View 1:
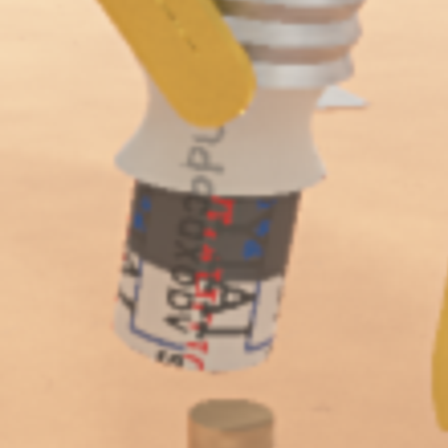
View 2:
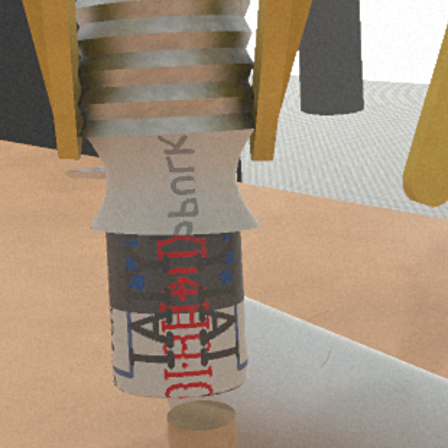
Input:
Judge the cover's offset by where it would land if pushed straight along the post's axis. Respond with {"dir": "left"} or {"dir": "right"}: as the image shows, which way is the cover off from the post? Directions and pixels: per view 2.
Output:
{"dir": "left"}
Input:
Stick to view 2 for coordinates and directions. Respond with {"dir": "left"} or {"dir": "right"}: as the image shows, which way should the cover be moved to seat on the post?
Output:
{"dir": "right"}
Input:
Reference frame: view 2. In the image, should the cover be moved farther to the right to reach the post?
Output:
Yes
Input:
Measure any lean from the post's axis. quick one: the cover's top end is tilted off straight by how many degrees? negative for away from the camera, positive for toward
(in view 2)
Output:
-8°
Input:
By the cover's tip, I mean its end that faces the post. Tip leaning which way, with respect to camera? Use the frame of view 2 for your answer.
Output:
Toward the camera.
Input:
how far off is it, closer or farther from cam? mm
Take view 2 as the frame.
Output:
closer, 6.2 mm
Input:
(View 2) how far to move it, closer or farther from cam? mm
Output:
farther, 6.2 mm
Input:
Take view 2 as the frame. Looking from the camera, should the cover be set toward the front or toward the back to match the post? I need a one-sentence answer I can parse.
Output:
It should be set toward the back.
